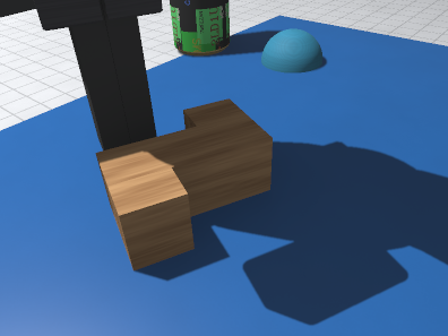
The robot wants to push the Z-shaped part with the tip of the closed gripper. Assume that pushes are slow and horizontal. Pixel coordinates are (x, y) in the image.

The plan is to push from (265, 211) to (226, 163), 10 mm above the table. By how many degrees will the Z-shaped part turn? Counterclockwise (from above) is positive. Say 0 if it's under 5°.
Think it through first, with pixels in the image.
In the image, it goes mostly up.
The center of mass is at (188, 172). Projected to the push's height, it's at (189, 181).
The push's line passes right of the center of mass.
Pushing up, right of the center of mass, turns it counterclockwise.
Answer: 34
